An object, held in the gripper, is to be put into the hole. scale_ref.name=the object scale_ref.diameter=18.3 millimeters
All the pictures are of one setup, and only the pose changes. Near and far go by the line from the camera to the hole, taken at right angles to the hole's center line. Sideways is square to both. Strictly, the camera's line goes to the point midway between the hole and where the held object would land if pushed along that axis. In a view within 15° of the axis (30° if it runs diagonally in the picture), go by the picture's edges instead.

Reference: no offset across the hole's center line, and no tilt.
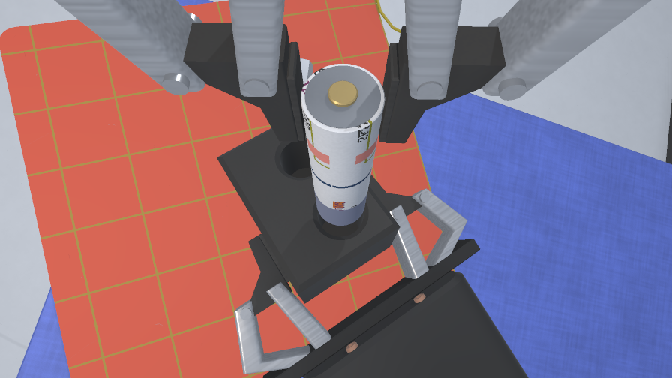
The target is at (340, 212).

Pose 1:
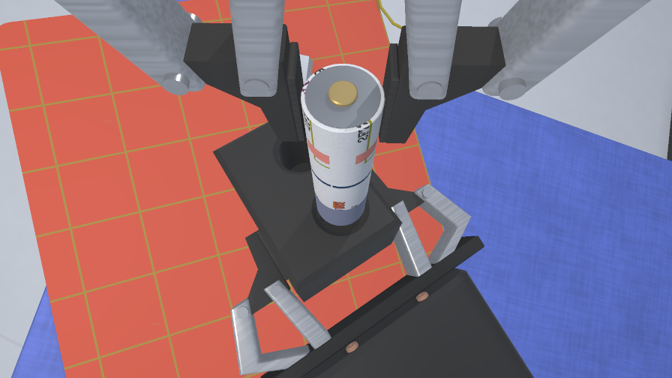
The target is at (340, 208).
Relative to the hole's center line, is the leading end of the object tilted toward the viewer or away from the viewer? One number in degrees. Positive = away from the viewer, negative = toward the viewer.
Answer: 0
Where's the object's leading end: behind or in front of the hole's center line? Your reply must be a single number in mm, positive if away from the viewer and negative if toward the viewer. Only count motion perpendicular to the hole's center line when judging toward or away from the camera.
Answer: 0.0
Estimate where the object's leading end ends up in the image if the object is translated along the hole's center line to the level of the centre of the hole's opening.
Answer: (340, 208)

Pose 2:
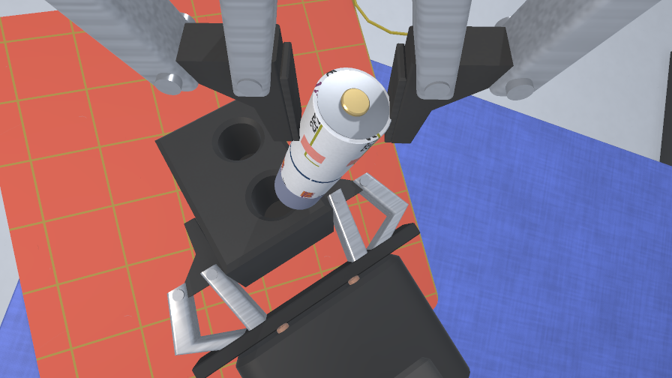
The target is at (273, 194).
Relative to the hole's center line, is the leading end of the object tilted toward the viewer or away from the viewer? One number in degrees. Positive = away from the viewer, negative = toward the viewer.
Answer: 12
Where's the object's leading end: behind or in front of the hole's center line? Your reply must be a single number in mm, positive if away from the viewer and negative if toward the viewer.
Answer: -4.8
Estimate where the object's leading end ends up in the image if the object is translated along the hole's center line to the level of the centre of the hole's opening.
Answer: (301, 196)

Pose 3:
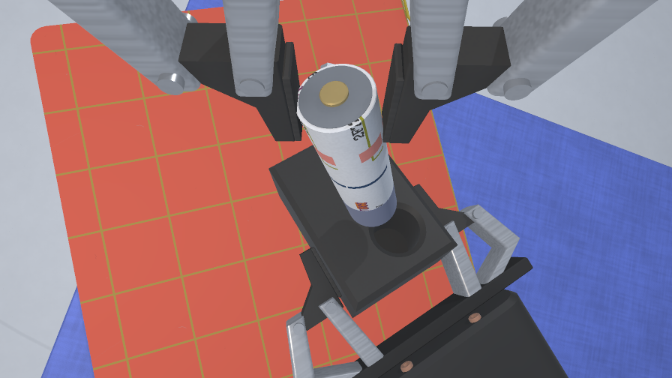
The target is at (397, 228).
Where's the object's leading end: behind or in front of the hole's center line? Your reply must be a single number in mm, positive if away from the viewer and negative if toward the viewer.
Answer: 1.6
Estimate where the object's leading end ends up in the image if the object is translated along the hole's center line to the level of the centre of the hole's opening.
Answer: (369, 214)

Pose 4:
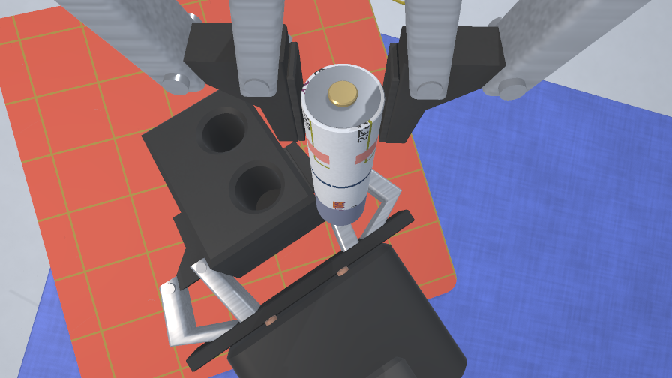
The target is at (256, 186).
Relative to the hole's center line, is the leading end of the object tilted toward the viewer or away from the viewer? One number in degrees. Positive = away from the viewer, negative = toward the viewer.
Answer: 0
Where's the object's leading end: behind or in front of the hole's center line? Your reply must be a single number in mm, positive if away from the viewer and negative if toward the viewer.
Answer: -24.3
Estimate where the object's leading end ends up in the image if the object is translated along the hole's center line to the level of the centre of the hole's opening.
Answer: (341, 203)

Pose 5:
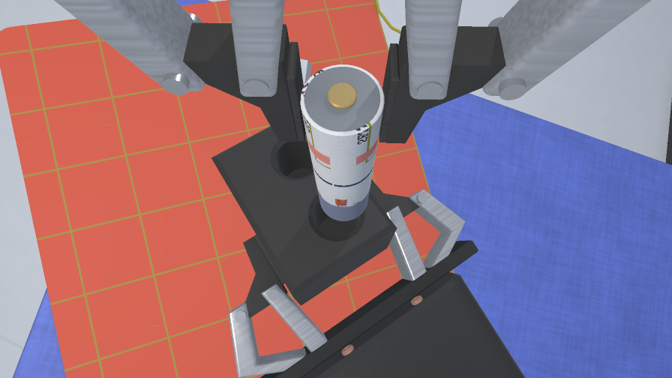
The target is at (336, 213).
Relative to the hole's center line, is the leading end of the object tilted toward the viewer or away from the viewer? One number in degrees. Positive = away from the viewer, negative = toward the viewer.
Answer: 2
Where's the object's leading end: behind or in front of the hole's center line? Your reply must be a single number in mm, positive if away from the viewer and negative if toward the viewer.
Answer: 3.0
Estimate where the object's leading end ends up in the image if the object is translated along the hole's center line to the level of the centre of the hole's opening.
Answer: (343, 206)

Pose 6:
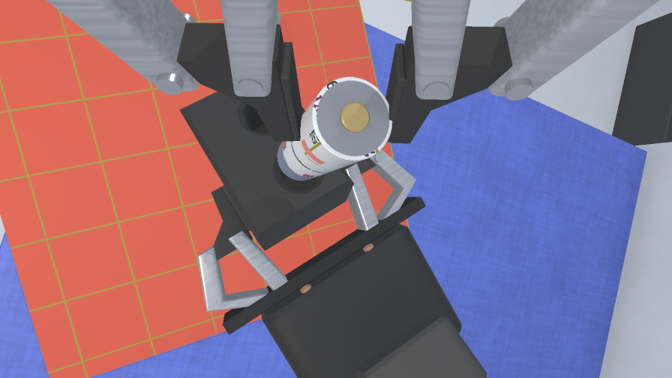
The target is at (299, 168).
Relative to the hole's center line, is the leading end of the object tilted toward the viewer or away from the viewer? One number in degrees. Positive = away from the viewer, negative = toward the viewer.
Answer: 13
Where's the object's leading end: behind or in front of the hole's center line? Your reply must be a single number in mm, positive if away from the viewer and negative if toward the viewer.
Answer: -1.9
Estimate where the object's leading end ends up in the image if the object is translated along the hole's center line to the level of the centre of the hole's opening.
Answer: (300, 172)

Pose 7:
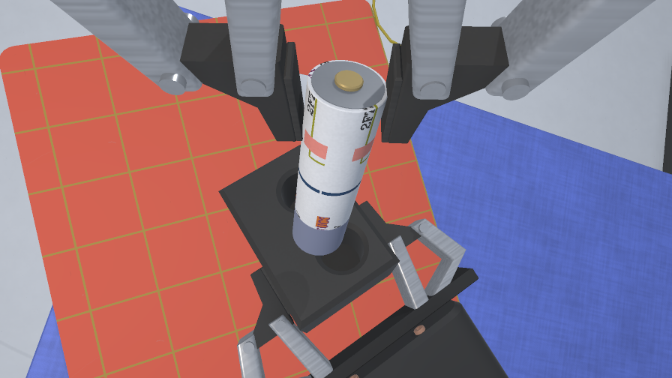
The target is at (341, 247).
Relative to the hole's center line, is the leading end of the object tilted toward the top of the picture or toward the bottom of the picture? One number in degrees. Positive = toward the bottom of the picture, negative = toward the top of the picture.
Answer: 14
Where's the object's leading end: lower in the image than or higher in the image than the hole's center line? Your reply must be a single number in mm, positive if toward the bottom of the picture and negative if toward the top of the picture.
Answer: 0.1
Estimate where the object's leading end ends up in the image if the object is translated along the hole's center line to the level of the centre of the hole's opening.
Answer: (320, 247)
